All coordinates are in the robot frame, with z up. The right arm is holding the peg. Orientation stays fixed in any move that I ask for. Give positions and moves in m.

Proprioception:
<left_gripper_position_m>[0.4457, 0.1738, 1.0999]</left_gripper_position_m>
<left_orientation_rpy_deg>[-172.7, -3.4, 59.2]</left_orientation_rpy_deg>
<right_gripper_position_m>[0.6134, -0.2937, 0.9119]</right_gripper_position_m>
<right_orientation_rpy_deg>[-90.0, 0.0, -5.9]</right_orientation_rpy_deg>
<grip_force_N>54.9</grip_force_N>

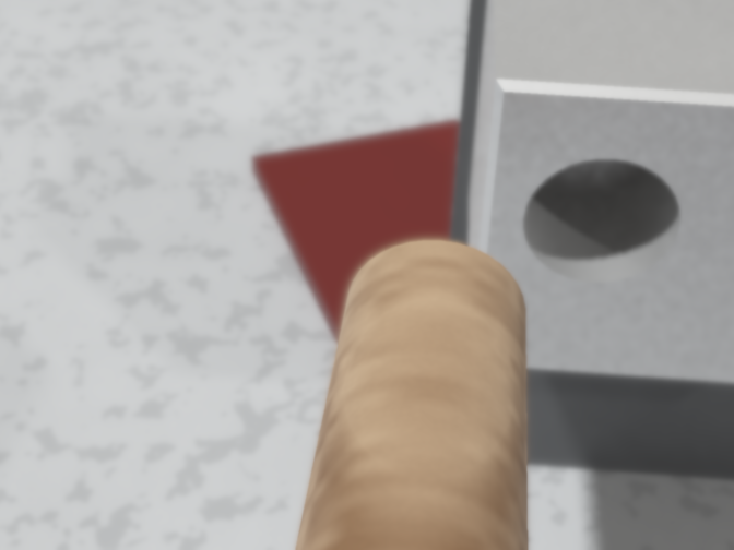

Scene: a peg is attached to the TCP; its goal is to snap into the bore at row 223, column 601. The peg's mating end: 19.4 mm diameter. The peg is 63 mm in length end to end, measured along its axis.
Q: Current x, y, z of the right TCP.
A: [0.6134, -0.2937, 0.9119]
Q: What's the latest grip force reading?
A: 54.9 N
